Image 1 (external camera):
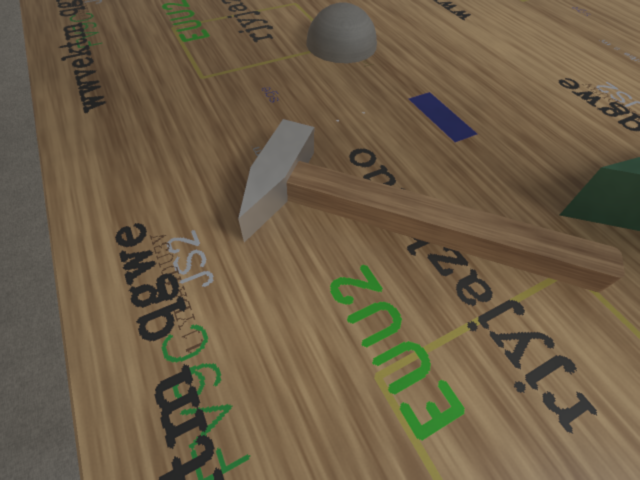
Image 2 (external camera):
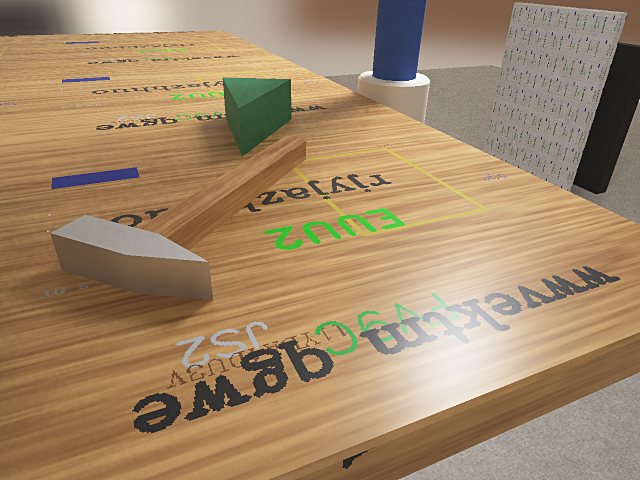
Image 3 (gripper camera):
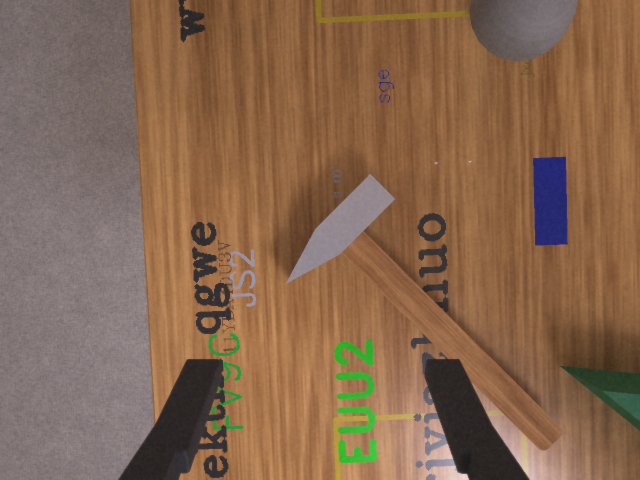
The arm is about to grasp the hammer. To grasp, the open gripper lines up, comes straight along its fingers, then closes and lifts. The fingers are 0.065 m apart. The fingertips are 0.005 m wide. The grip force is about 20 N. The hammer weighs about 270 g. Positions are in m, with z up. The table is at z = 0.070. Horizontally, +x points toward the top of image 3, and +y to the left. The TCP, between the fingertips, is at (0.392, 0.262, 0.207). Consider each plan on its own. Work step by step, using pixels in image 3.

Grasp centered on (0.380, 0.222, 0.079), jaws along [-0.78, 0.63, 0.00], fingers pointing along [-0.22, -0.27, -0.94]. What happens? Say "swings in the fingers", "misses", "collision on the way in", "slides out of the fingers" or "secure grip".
Open fingertips: (352, 354) and (416, 277)
Their height above the table: 0.009 m
Way in: clear.
The fingers overlap it by 0.008 m from their tips.
Width at the pads: 0.023 m
Once gripped, the pads press on it about 20° from head-on.
Weight: about 270 g
Center of mass: (356, 240)
That's more twist than the pads can resist.
Answer: swings in the fingers

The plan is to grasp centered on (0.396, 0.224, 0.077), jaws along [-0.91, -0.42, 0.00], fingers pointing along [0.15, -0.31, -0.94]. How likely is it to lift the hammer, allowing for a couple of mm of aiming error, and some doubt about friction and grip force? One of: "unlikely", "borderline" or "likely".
Open fingertips: (360, 245) and (402, 335)
Their height above the table: 0.007 m
Way in: a finger hits the hammer at (347, 247).
Answer: unlikely
